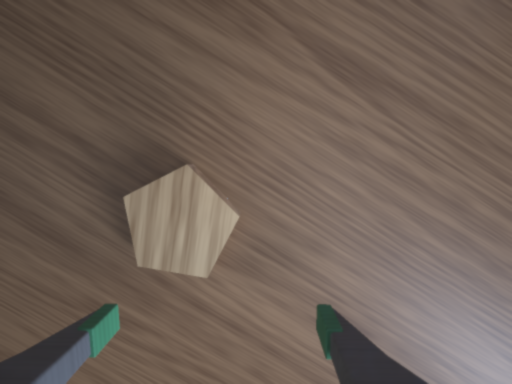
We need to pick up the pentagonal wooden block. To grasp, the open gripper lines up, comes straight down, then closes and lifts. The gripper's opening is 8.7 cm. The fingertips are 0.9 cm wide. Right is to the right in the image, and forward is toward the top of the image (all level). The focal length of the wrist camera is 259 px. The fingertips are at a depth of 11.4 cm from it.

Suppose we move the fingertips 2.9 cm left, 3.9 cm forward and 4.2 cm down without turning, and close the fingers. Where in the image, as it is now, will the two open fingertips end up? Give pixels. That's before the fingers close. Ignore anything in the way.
(106, 210) and (253, 210)

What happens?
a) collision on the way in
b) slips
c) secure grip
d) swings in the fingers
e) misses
c

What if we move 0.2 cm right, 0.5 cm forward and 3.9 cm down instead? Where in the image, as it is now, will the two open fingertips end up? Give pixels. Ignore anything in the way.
(158, 269) and (306, 269)

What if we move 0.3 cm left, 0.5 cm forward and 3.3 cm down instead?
(145, 274) and (299, 274)
